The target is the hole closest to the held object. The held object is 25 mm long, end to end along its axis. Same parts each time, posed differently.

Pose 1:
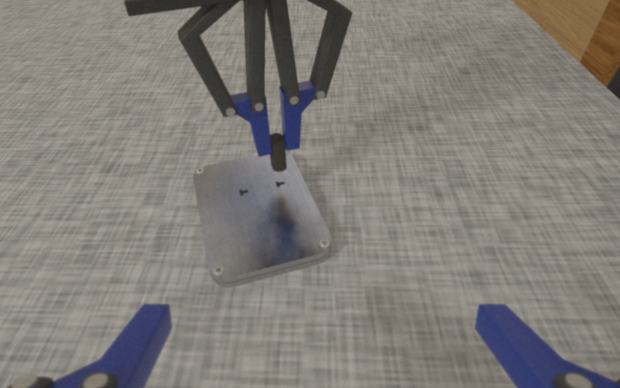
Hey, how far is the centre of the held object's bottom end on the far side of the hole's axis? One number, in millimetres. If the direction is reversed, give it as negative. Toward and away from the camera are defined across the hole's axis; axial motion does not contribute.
0
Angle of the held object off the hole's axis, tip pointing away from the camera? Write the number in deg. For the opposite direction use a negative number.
0.0
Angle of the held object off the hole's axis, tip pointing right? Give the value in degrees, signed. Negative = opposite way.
0.0
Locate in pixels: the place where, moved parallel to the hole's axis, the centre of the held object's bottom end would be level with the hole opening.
(280, 183)
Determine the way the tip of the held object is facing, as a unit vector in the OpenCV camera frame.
[0.04, 0.72, 0.69]

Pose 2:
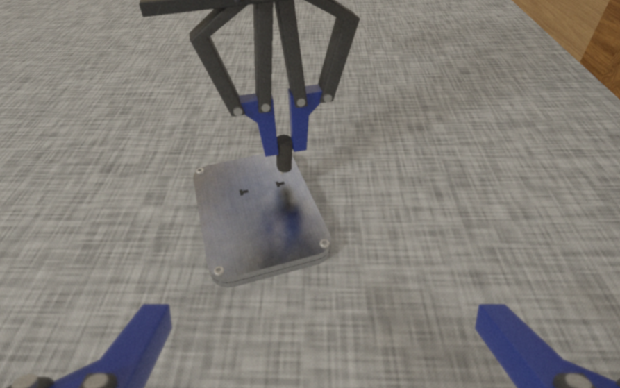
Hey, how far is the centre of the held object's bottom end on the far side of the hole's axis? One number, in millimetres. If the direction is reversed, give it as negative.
4
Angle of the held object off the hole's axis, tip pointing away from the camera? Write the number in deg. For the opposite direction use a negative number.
0.5
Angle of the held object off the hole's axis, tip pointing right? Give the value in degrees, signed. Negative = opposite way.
-4.2
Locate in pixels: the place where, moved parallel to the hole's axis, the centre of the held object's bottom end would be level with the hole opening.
(284, 179)
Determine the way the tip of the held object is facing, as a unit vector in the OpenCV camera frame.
[-0.03, 0.72, 0.69]

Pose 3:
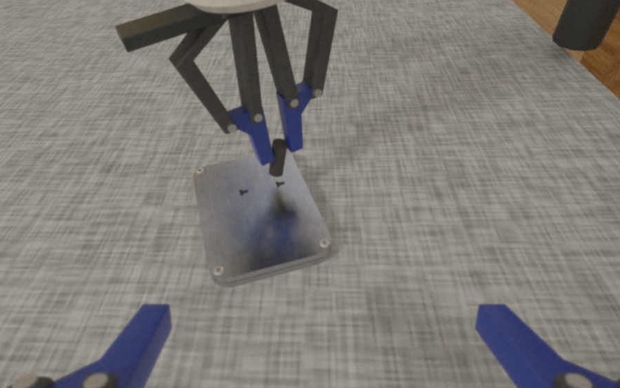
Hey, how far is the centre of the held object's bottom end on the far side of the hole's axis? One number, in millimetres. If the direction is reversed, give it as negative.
0
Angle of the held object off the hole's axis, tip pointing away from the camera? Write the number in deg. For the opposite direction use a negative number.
-2.8
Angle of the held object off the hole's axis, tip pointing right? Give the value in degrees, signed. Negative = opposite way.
-10.7
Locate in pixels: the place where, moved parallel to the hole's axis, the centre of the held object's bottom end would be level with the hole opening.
(276, 184)
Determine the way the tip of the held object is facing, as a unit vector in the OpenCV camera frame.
[-0.14, 0.76, 0.64]

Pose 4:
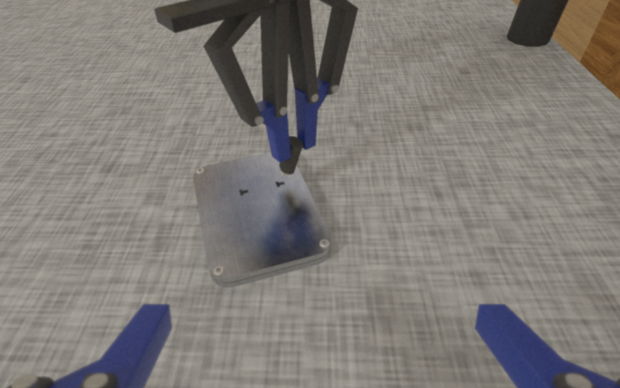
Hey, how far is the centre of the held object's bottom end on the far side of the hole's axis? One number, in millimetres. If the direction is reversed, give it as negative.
0
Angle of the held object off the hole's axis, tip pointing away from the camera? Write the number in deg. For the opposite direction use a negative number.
-4.4
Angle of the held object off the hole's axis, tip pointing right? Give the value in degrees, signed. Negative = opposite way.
-18.1
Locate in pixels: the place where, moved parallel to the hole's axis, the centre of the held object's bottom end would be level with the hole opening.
(285, 183)
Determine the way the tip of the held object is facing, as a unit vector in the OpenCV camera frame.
[-0.26, 0.76, 0.60]

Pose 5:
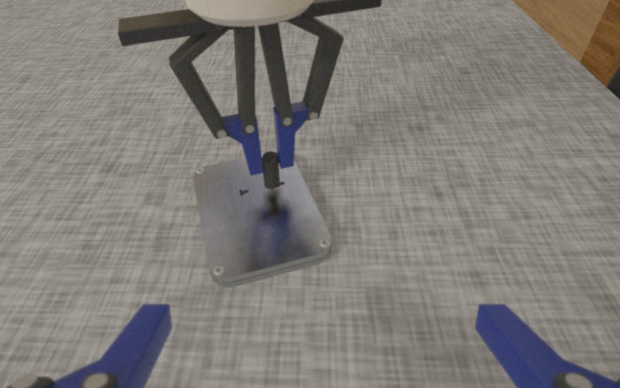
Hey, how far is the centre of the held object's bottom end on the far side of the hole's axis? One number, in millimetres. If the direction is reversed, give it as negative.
-4
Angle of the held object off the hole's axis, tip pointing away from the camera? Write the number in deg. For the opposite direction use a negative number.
0.0
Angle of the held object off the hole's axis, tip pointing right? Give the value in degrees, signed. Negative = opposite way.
0.0
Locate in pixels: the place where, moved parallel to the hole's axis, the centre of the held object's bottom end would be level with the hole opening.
(272, 188)
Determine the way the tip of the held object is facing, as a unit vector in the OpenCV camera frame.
[0.04, 0.72, 0.69]
